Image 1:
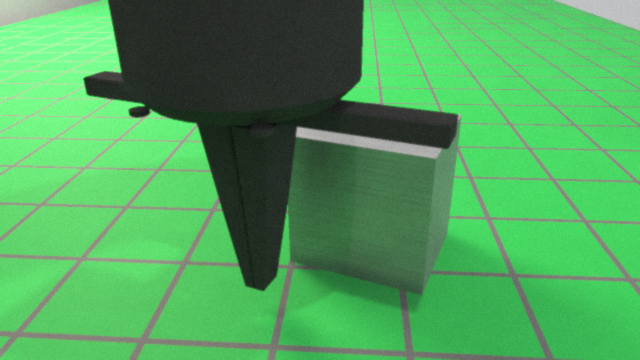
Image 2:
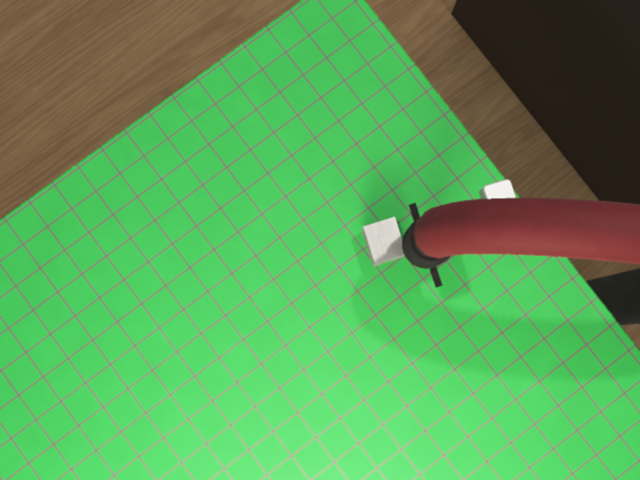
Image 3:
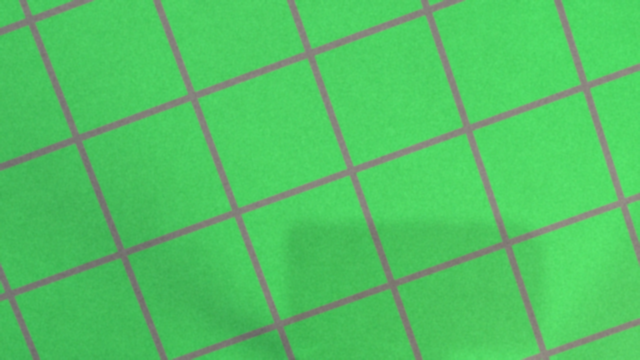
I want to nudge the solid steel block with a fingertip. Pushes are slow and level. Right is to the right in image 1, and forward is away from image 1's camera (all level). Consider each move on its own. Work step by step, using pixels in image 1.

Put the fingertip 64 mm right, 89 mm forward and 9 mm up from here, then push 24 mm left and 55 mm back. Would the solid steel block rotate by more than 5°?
Center of mass: [374, 189]
Path: [416, 147] to [376, 204]
The line of the push goes through the center of mass.
That leaves almost no lever to turn it.
Answer: No.

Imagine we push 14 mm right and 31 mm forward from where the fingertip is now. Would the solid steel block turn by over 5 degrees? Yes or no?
Center of mass: [374, 189]
Path: [261, 282] to [307, 230]
Looking along the push, its line passes 22 mm left of the center of mass.
Pushing on the left turns it clockwise.
Answer: Yes

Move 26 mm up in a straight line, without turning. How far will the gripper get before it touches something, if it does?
Path of the gripper's tip: [261, 282] to [256, 211]
Height above the table: 8 mm to 34 mm
Nothing is in the way.
Answer: All the way

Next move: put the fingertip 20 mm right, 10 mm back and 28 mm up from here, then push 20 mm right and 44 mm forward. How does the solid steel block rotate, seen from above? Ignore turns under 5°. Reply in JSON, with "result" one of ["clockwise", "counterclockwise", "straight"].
Center of mass: [374, 189]
Path: [323, 223] to [377, 158]
The line of the push goes through the center of mass.
That leaves almost no lever to turn it.
Answer: {"result": "straight"}

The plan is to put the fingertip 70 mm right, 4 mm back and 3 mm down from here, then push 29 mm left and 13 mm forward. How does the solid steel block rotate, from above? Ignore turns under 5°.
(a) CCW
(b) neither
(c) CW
Center of mass: [374, 189]
Path: [485, 296] to [388, 272]
Looking along the push, its line passes 19 mm left of the center of mass.
Pushing on the left turns it clockwise.
Answer: c

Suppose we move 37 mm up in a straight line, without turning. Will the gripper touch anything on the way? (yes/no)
Path of the gripper's tip: [261, 282] to [253, 179]
Height above the table: 8 mm to 44 mm
Nothing is in the way.
Answer: no

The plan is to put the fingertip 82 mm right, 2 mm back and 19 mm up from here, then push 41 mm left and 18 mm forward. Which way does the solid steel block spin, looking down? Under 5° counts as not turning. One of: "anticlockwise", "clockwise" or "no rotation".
Center of mass: [374, 189]
Path: [532, 234] to [388, 205]
Looking along the push, its line passes 13 mm left of the center of mass.
Pushing on the left turns it clockwise.
Answer: clockwise

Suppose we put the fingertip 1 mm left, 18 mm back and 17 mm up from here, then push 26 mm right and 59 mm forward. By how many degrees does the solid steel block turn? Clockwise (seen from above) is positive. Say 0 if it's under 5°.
Center of mass: [374, 189]
Path: [246, 271] to [336, 176]
Looking along the push, its line passes 16 mm left of the center of mass.
Pushing on the left turns it clockwise.
Answer: 36
